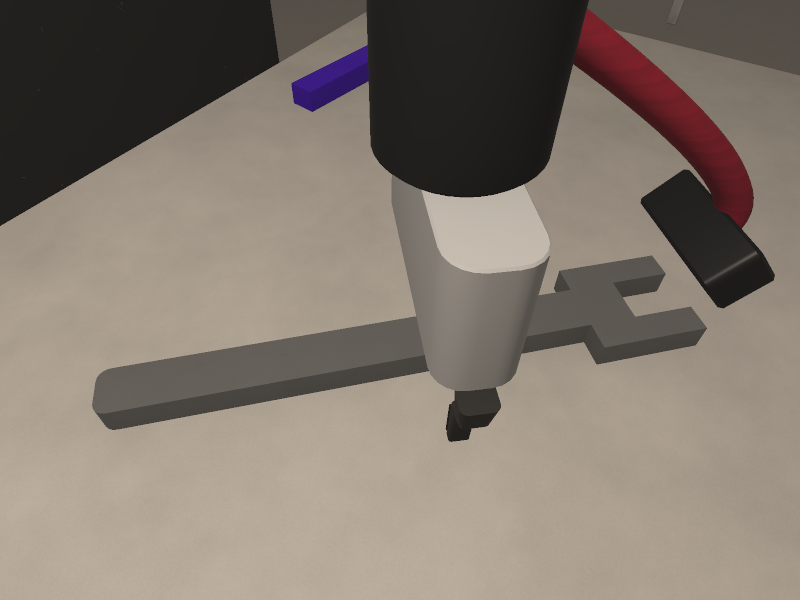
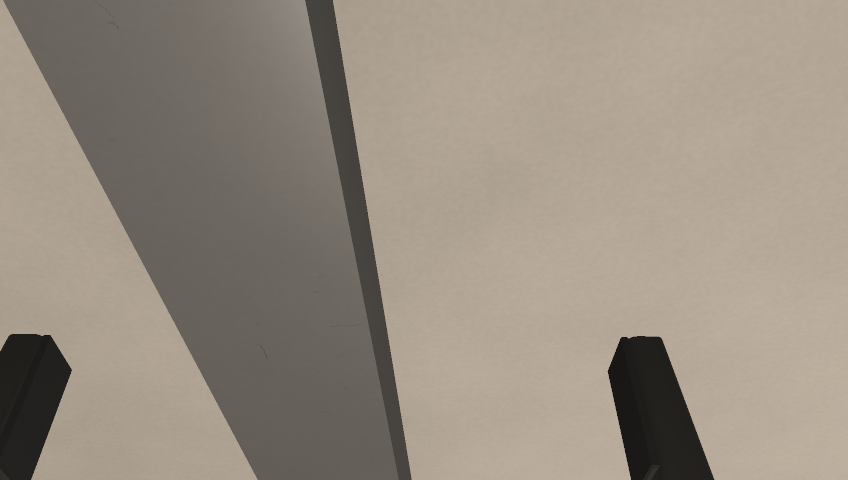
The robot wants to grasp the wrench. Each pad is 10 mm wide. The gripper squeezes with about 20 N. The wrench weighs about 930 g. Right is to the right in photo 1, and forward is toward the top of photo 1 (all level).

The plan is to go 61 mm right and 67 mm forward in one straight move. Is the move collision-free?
No
